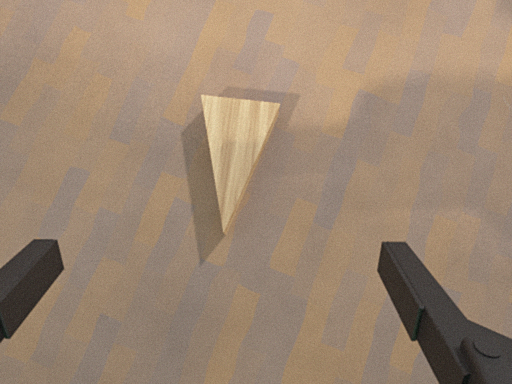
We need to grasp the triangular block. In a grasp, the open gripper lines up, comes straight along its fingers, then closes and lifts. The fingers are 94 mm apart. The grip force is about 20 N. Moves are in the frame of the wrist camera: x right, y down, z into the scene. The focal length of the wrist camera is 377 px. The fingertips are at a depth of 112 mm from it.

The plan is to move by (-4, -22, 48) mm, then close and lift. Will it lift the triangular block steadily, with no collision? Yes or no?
No

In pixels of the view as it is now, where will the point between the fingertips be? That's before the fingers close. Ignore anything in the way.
(222, 183)

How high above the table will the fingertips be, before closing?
17 mm

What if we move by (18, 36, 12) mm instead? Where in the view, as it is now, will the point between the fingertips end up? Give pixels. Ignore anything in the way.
(279, 360)

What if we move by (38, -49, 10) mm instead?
(341, 99)
